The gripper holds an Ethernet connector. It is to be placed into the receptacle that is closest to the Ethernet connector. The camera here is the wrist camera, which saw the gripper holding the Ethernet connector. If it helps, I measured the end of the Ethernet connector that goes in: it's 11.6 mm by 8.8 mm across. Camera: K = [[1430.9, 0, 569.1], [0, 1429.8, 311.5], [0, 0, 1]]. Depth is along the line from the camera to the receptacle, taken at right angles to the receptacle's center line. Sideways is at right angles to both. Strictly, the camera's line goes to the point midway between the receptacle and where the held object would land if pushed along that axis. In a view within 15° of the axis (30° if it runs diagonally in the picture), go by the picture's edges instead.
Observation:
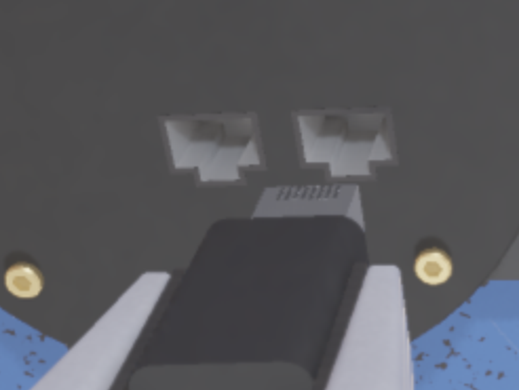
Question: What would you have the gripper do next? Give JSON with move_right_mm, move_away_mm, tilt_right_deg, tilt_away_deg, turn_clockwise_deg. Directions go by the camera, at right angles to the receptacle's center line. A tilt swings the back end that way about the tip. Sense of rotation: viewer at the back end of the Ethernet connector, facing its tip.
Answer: {"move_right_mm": 0.1, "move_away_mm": -0.1, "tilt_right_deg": 0, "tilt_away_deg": 0, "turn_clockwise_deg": 0}
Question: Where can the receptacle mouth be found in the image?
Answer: (345, 137)
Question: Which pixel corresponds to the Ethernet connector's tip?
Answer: (316, 208)
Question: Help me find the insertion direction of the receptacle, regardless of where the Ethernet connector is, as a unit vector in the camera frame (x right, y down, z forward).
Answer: [0.03, -0.52, 0.85]
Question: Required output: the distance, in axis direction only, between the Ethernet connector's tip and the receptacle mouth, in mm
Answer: 21 mm
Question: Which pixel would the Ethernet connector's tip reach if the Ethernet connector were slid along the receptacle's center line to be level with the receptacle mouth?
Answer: (344, 138)
